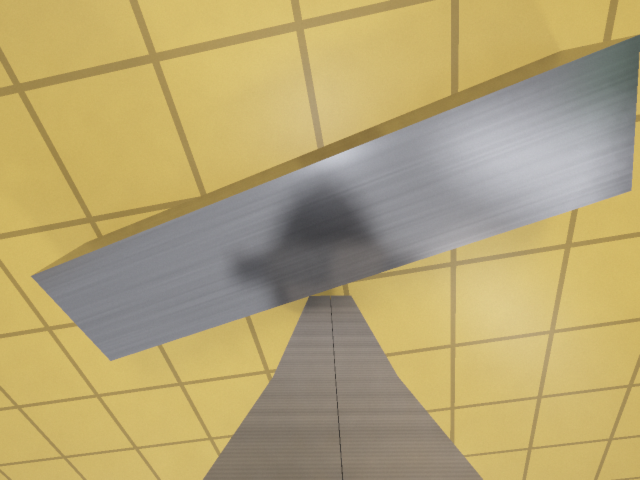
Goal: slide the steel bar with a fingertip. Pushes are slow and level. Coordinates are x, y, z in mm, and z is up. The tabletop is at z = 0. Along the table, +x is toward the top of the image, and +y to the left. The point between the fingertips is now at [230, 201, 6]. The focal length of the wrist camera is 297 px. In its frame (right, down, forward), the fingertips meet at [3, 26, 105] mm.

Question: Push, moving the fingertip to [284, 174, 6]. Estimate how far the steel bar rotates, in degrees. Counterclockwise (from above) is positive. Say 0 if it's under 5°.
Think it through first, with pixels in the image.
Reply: The push goes from [329, 314] to [431, 157].
In the image, it goes mostly up.
The center of mass is at [314, 220]. Projected to the push's height, it's at [314, 215].
The push's line passes right of the center of mass.
Pushing up, right of the center of mass, turns it counterclockwise.
Answer: 18
